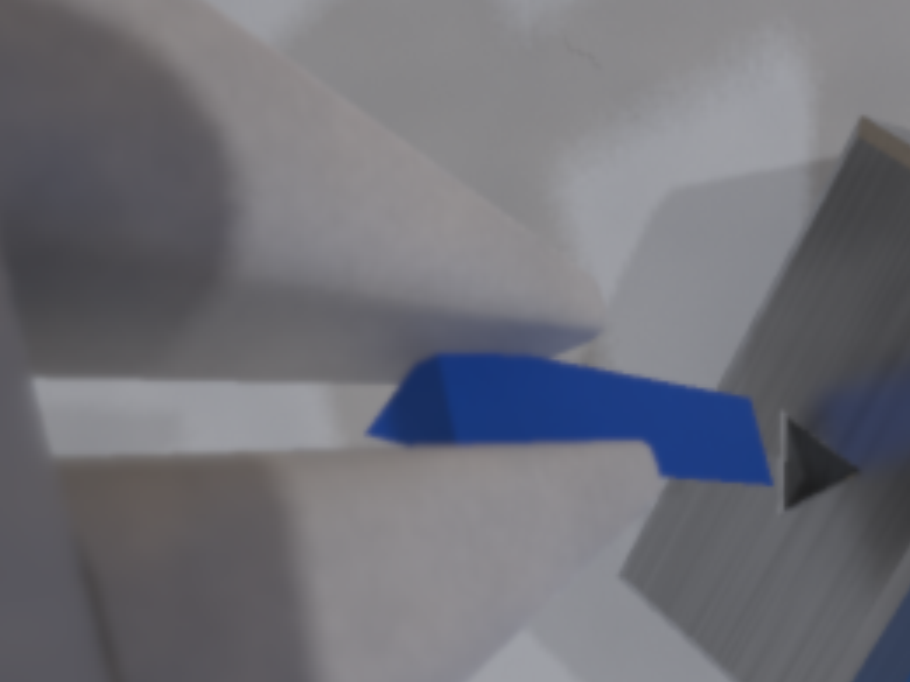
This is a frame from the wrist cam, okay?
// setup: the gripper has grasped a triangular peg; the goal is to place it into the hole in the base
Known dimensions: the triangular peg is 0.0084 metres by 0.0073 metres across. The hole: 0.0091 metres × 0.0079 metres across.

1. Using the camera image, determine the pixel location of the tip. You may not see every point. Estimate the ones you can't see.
[739, 449]
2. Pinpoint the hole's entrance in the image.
[806, 466]
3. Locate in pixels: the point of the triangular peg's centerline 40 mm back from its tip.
[451, 414]
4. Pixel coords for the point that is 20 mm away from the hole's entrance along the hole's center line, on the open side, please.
[683, 483]
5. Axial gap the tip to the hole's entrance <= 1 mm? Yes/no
No
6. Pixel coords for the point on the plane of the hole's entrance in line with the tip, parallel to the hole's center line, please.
[777, 445]
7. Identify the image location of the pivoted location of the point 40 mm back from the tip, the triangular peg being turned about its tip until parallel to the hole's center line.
[415, 484]
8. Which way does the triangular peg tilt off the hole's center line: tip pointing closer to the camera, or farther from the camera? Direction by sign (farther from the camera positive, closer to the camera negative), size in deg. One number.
5
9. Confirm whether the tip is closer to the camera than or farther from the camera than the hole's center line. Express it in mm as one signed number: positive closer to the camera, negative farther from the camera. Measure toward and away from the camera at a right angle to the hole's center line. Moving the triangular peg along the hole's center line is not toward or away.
-2.9
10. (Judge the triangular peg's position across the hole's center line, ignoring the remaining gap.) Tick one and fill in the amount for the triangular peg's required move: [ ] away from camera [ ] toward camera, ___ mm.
Toward camera, 2.9 mm
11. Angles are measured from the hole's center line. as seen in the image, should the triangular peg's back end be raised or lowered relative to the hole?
it should be lowered.
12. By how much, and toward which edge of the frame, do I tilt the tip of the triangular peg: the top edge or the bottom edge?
6° toward the top edge
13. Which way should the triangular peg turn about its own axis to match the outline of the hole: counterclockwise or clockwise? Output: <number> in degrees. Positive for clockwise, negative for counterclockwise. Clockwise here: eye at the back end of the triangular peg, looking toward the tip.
-37
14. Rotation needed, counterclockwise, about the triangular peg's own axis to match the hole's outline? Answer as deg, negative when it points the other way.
37
